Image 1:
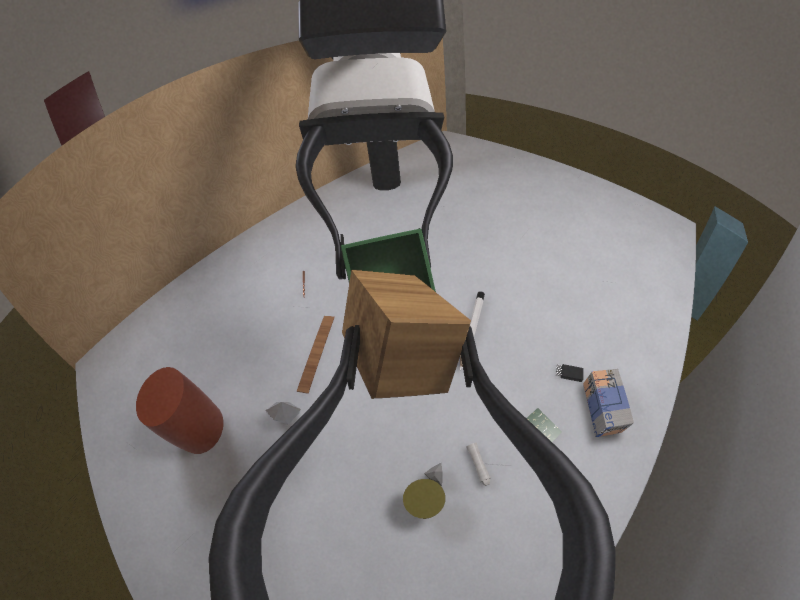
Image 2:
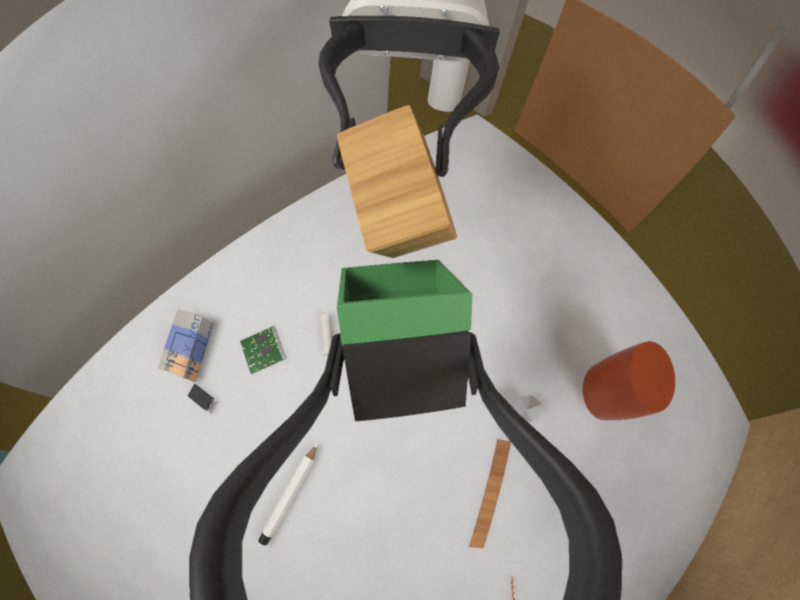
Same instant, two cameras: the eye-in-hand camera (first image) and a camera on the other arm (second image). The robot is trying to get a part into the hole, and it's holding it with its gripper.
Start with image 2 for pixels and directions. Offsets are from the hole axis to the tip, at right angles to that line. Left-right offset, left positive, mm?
-7.4 mm

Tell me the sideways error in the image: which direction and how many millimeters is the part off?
Right, 7.4 mm

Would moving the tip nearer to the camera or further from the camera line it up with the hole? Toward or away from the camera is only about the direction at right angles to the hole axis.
nearer

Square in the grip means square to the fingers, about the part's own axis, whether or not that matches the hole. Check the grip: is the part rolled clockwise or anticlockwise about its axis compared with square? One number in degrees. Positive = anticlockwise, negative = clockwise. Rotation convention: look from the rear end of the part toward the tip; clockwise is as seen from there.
-14

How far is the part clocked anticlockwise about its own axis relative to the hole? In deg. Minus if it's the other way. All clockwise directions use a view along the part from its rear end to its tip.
-20

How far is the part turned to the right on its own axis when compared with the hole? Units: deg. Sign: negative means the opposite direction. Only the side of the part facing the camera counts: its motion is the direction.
-20

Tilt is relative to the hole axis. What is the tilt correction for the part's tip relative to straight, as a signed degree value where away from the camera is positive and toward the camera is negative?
+23°

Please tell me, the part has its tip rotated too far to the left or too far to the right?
Too far to the right.

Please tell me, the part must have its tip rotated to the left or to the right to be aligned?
To the left.
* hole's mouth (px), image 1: (390,276)
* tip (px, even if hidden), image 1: (377,303)
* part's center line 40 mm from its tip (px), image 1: (412,348)
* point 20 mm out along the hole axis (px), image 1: (394,274)
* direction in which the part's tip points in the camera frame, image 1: [-0.35, -0.37, 0.86]
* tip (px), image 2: (416,244)
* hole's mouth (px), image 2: (397,277)
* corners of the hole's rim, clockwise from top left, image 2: (345,268), (435,260), (464,290), (343,302)
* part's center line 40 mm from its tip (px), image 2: (388,150)
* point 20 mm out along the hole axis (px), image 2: (394,219)
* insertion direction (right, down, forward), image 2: [0.05, 0.93, 0.37]
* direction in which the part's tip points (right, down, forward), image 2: [0.26, 0.96, -0.02]
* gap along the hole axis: 8.6 mm
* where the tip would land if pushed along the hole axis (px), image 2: (417,267)
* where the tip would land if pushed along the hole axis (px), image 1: (376,302)
